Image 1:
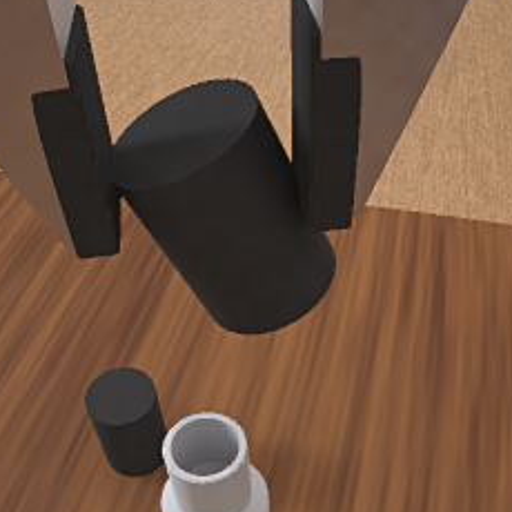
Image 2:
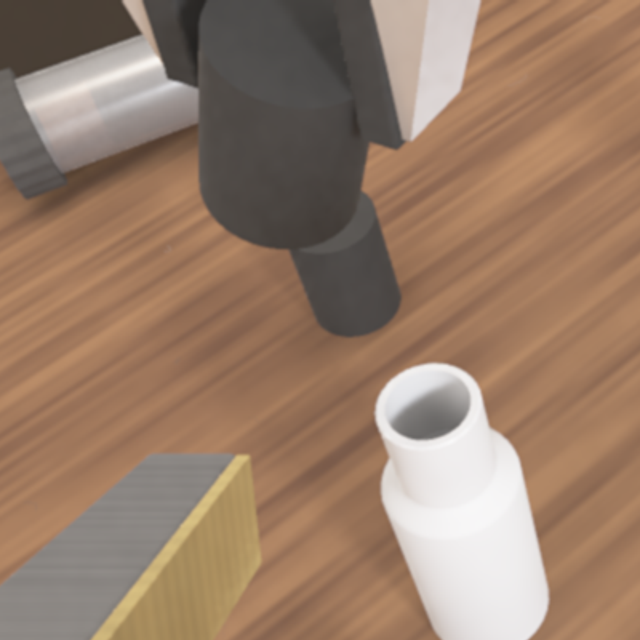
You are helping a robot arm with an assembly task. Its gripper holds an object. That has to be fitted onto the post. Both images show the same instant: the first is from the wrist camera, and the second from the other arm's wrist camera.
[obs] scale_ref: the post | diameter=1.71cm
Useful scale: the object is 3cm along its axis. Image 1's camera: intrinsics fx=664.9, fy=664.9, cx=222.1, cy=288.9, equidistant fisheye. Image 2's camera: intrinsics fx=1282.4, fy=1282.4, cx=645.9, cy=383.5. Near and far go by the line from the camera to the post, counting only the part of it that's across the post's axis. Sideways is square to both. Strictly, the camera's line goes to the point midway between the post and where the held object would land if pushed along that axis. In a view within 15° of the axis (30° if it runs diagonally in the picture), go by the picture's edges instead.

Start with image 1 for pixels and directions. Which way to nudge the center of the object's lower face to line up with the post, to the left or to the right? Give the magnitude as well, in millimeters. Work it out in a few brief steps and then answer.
Leading end at [270, 278], post at [204, 446]
Gap along the axis ≈ 43.6 mm
Pushed straight on, it lands at [275, 438]
Its miss has a component of 71.6 px to the right
Scale that way ≈ 4.99 px/mm
Offset = 71.6 / 4.99 = 14.3 mm
Answer: 14.3 mm left
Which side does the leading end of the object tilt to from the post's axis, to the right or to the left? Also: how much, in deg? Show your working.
Leading end at [270, 278]
20 mm back along its center line: [212, 184]
If it were straight, that would be at [265, 168]
The difference has a component of 53.7 px to the left
At about 7.53 px/mm, that's 53.7 / 7.53 = 7.1 mm
Its tail end leans asin(7.1 / 20) = 21° that way, so its leading end points to the right
Answer: 21° right
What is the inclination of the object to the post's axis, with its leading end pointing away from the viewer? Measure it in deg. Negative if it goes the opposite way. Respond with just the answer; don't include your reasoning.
+2
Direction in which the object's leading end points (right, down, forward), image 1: [0.43, 0.62, 0.66]
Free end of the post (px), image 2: [428, 404]
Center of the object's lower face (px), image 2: [280, 185]
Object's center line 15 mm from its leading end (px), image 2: [287, 116]
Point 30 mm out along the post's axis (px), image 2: [390, 281]
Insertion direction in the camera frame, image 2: [0.04, 0.59, 0.80]
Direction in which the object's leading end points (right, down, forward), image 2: [-0.29, 0.46, 0.84]
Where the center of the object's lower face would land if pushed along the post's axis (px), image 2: [353, 376]
